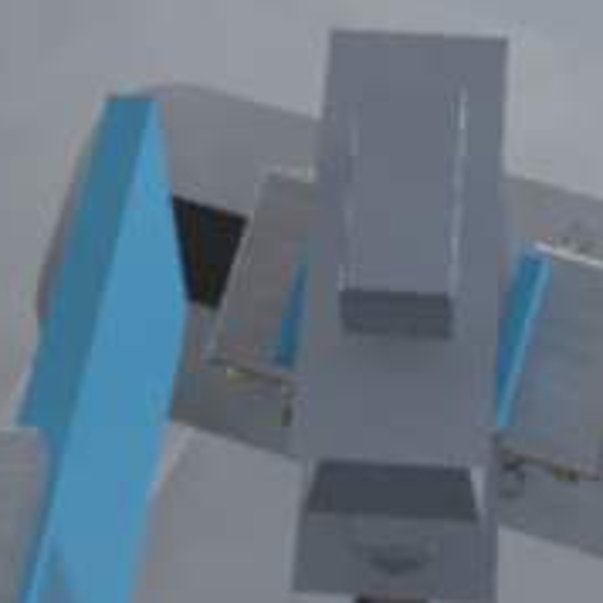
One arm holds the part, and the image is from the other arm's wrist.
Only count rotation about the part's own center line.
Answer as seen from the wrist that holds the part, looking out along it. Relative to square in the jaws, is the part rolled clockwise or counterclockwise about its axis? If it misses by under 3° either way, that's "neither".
clockwise
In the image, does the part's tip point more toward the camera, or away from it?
toward
